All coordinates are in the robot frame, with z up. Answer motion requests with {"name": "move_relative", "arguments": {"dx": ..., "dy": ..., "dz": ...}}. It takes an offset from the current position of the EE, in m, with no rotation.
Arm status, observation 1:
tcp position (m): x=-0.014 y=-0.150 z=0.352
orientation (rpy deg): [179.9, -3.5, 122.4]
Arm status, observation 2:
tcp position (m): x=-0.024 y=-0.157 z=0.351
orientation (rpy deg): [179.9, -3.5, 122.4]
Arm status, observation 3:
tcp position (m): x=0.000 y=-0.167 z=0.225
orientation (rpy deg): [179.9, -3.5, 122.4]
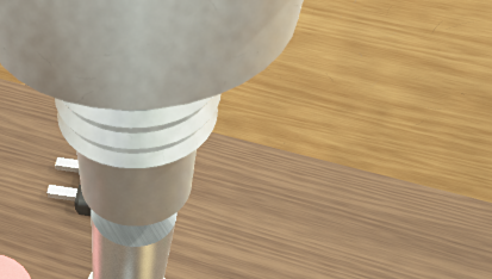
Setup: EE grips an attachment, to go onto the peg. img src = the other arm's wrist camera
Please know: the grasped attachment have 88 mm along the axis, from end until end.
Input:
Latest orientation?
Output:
[179.9, -3.5, 122.4]
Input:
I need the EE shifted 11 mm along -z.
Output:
{"name": "move_relative", "arguments": {"dx": 0.000, "dy": 0.000, "dz": -0.011}}
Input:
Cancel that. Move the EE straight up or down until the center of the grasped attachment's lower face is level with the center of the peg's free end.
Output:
{"name": "move_relative", "arguments": {"dx": 0.000, "dy": 0.000, "dz": -0.012}}
